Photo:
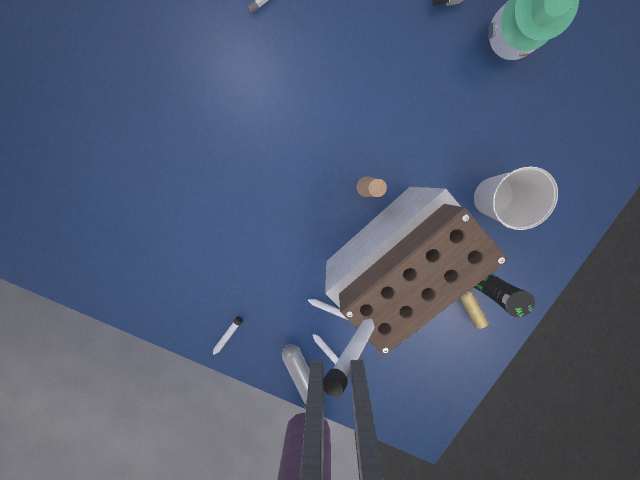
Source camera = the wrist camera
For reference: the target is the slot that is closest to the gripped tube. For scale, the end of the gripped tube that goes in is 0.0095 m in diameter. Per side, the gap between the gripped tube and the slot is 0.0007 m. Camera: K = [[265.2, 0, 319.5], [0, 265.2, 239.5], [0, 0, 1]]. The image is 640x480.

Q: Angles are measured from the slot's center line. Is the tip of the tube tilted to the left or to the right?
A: The tip is tilted to the right.

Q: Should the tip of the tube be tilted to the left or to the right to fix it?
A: The tip should be tilted to the left.

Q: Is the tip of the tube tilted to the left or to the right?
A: The tip is tilted to the right.

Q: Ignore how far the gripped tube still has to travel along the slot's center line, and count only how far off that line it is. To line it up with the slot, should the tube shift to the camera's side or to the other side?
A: the other side

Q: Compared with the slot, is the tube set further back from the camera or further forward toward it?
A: Further forward

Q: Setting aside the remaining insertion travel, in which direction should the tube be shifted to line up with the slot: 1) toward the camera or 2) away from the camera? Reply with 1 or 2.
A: 2

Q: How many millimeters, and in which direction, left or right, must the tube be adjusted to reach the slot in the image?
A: 1.3 mm, left

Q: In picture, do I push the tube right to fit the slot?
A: No
